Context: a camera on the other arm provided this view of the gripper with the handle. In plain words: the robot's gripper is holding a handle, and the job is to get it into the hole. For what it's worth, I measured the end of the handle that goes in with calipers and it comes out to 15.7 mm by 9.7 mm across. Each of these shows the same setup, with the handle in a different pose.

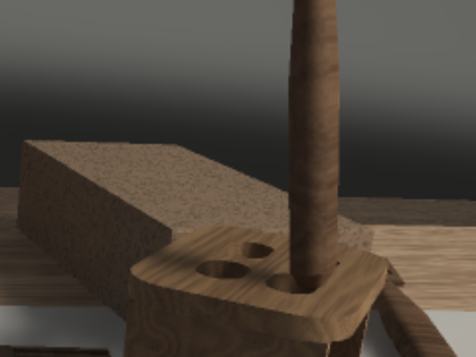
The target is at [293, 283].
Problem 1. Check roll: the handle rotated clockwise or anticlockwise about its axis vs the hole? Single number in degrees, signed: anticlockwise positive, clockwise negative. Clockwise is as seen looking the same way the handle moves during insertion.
-4
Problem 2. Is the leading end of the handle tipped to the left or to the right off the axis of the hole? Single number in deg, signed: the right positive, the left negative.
9
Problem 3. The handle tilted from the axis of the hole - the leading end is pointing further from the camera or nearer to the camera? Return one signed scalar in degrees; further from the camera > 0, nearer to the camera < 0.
-1
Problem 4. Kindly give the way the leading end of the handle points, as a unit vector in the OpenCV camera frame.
[0.06, 0.95, 0.31]

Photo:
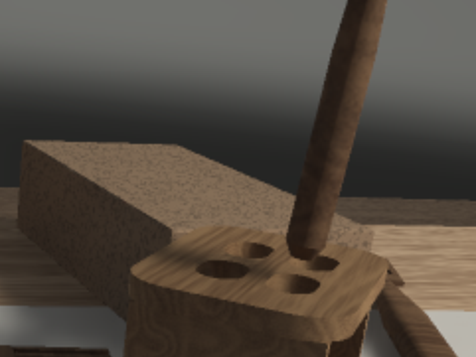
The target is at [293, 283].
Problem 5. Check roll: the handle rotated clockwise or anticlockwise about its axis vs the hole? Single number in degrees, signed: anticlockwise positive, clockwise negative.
8
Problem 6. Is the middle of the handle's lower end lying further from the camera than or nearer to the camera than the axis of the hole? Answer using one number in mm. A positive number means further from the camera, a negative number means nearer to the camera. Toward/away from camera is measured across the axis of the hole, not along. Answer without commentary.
5.1
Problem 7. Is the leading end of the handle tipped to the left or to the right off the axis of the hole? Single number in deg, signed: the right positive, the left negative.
-4
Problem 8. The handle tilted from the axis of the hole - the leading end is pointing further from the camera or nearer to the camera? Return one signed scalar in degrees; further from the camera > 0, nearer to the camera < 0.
1
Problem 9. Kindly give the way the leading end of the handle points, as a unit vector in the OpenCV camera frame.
[-0.16, 0.91, 0.39]

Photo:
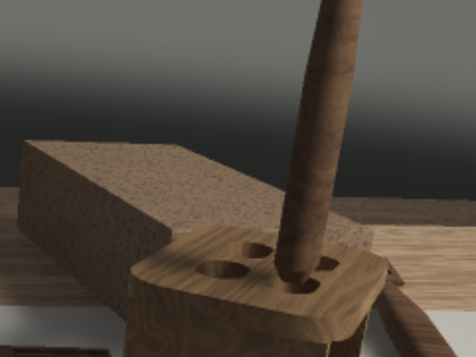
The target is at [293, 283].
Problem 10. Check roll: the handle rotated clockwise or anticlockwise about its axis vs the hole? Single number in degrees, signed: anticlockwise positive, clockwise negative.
0
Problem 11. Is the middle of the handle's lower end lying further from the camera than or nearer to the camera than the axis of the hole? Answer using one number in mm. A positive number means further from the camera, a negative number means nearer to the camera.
0.0
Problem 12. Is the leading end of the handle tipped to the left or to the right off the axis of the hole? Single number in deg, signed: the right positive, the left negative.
0
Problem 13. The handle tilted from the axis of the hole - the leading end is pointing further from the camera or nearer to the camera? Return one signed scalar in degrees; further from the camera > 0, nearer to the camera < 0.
0
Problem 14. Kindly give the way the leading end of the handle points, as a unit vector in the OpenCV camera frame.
[-0.09, 0.93, 0.37]

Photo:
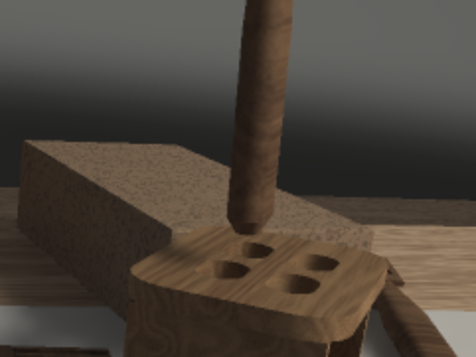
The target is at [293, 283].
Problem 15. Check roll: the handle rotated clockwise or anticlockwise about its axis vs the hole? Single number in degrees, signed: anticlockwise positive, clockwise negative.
-1
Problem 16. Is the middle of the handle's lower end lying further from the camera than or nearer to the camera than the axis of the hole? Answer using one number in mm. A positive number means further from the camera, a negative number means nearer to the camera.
8.8
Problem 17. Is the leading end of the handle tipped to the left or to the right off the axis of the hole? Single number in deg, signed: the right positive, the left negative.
3
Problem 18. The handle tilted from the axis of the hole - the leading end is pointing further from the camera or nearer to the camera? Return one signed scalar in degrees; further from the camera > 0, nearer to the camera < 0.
3
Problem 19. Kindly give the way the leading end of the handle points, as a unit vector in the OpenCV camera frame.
[-0.03, 0.92, 0.40]

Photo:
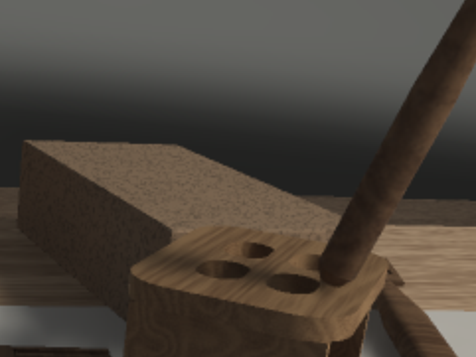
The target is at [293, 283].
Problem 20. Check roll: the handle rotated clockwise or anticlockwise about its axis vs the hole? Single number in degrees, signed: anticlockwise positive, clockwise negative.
4
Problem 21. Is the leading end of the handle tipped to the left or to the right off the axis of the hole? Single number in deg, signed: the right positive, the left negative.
-17
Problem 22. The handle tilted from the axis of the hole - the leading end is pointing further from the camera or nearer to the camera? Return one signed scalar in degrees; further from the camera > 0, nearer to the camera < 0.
9
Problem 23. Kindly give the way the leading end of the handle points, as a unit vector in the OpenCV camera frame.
[-0.33, 0.78, 0.53]

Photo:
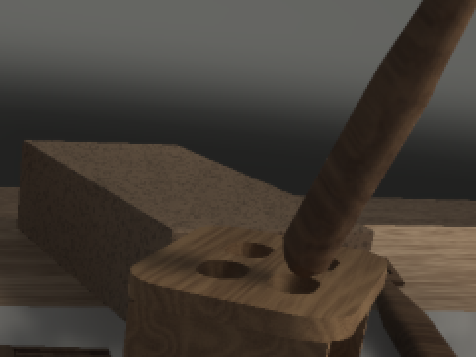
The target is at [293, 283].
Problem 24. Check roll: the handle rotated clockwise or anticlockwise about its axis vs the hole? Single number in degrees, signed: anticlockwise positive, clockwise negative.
36
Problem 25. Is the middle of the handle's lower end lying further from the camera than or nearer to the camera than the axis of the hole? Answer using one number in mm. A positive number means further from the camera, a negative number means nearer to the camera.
1.7
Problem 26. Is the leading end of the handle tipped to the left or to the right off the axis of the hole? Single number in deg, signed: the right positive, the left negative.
-18
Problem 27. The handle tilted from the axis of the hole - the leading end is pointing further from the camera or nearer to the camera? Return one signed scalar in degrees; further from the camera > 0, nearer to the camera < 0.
14
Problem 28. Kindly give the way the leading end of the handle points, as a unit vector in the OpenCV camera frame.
[-0.33, 0.72, 0.61]

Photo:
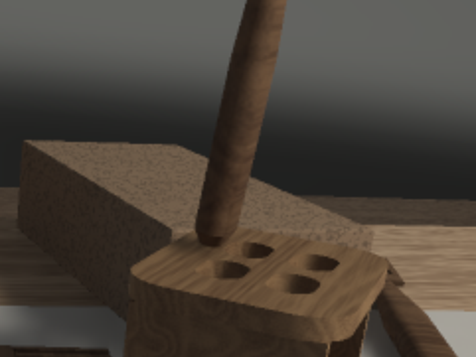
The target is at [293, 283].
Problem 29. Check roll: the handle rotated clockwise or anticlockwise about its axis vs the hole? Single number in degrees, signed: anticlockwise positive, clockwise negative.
0
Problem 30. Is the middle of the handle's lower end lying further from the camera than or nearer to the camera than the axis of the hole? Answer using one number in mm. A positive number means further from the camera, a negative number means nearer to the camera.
22.8
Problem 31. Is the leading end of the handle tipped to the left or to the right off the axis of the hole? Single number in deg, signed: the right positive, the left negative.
-5
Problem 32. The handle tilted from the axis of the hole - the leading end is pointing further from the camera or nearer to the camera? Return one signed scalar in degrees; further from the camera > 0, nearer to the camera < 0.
3
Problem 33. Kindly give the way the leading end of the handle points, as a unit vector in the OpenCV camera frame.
[-0.16, 0.89, 0.43]

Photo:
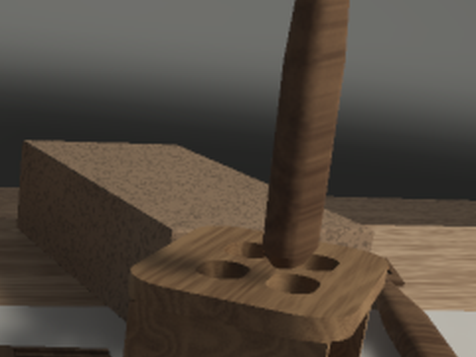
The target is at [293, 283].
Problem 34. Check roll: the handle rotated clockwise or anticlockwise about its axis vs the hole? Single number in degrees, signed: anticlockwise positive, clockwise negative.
-24
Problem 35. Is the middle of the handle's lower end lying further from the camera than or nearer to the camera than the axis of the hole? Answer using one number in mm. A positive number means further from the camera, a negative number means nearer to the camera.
0.3
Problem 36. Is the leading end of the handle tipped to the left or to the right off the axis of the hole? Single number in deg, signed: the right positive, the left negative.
2
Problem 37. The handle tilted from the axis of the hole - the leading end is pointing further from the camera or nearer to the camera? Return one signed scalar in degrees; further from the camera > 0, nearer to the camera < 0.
9
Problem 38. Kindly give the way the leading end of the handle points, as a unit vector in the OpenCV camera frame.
[-0.02, 0.87, 0.49]
